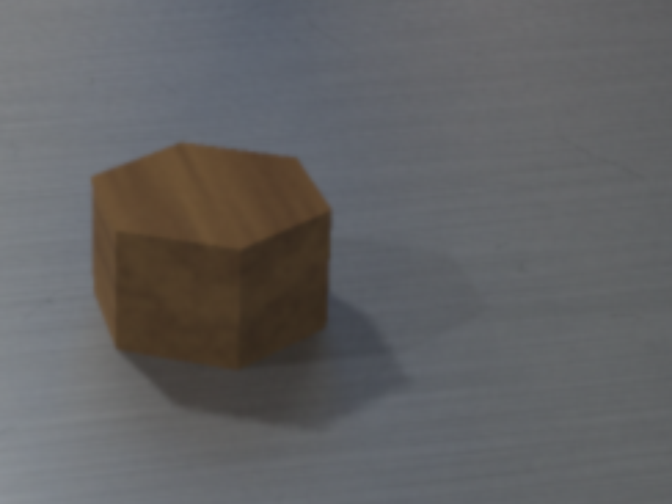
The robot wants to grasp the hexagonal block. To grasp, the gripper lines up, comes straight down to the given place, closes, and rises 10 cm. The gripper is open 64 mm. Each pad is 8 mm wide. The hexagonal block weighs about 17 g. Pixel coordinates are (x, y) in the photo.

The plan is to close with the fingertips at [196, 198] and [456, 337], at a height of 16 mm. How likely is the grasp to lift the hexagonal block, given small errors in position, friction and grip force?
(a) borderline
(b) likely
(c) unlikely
c
